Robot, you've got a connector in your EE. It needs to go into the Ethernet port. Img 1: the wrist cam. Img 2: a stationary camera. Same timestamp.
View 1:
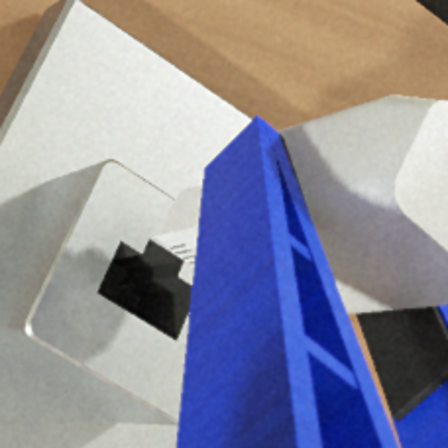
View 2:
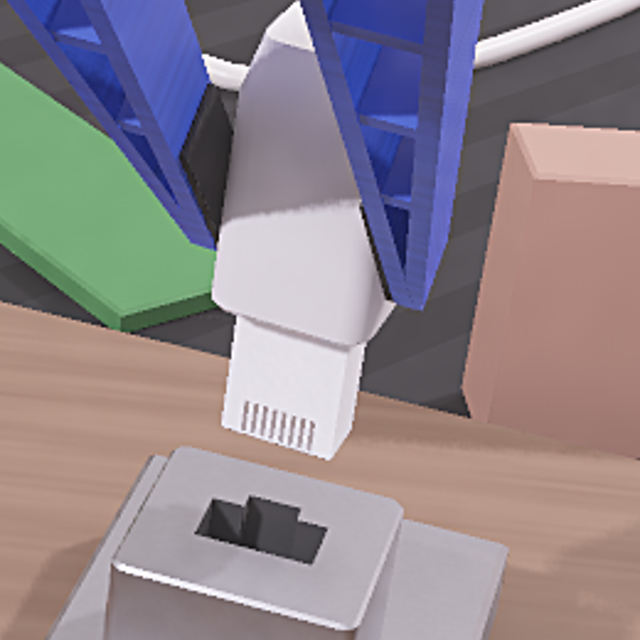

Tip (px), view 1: (203, 242)
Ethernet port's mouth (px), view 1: (148, 291)
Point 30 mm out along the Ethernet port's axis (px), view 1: (293, 269)
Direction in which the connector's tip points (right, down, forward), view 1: [-0.45, 0.20, 0.87]
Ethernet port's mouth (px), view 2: (261, 531)
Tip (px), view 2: (286, 429)
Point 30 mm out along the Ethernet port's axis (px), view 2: (301, 269)
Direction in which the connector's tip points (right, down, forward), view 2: [-0.10, 0.90, 0.41]
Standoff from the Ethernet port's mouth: 8.7 mm
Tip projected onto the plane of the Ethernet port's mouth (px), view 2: (275, 502)
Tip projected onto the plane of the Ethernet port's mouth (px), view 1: (166, 250)
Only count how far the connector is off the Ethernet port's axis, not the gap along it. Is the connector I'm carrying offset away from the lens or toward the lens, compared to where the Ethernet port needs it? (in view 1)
It's offset away from the lens.
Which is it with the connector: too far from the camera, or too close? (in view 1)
Too far from the camera, 3.4 mm.
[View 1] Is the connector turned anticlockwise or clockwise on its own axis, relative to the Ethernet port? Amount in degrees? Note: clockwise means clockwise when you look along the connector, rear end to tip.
Clockwise, 6°
